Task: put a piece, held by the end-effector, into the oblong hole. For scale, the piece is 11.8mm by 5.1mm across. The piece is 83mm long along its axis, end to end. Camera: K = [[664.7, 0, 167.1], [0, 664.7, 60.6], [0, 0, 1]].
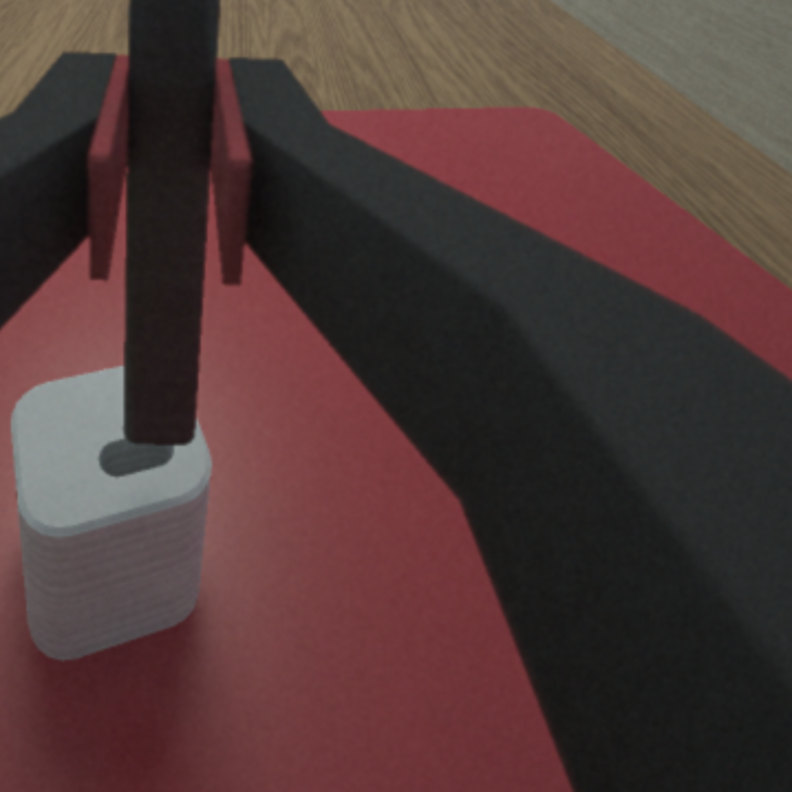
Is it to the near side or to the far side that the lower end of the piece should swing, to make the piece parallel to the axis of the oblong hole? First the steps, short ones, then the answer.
Lower end at (159, 434)
50 mm back along its center line: (169, 159)
If it were straight, that would be at (171, 176)
The difference has a component of 17.9 px to the far side
At about 4.06 px/mm, that's 17.9 / 4.06 = 4.4 mm
Its upper end leans asin(4.4 / 50) = 5° that way, so its lower end points to the near side
=> Far side
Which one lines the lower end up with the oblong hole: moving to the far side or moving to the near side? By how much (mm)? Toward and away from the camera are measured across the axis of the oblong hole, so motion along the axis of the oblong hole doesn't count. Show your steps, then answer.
Lower end at (159, 434), oblong hole at (136, 453)
Gap along the axis ≈ 10.7 mm
Pushed straight in, it lands at (157, 477)
Its miss has a component of 23.6 px to the near side
Scale that way ≈ 5.56 px/mm
Offset = 23.6 / 5.56 = 4.2 mm
=> 4.2 mm to the far side
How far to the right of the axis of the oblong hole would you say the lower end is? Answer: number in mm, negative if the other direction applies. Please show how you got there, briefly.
Lower end at (159, 434), oblong hole at (136, 453)
Gap along the axis ≈ 10.7 mm
Pushed straight in, it lands at (157, 477)
Its miss has a component of 21.2 px right
Scale that way ≈ 5.78 px/mm
Offset = 21.2 / 5.78 = 3.7 mm
=> 3.7
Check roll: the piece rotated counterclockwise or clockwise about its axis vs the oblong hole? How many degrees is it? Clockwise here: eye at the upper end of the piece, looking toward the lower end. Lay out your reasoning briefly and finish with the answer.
Across its lower end, its midline runs from (127, 433) to (191, 435)
Matched to the oblong hole, that would run from (127, 441) to (189, 427)
So it's rolled about 18° clockwise
=> 18 degrees clockwise
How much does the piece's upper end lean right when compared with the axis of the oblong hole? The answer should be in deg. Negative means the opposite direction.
0
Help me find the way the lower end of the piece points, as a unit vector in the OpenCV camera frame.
[-0.03, 0.95, 0.32]
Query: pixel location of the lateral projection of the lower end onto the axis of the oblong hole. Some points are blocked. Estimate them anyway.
(137, 410)
